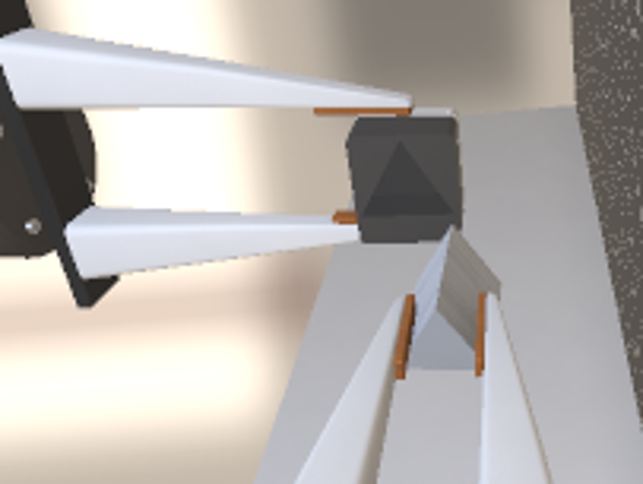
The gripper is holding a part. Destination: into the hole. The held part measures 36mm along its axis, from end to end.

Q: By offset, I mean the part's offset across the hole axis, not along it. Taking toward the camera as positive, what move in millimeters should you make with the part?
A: 14.2 mm

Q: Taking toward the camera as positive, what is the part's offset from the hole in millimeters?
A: -14.2 mm
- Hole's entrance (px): (405, 191)

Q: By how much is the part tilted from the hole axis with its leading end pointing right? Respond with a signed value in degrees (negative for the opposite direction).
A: 2

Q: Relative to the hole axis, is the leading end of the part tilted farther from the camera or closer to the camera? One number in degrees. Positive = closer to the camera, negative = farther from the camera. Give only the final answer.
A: 10
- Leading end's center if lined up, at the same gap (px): (399, 211)

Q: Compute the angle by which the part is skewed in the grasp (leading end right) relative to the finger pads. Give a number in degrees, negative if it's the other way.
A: 4
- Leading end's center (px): (456, 263)

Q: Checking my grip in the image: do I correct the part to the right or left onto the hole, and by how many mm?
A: Left, 19.1 mm

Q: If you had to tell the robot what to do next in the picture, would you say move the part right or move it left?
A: I'd say move it left.
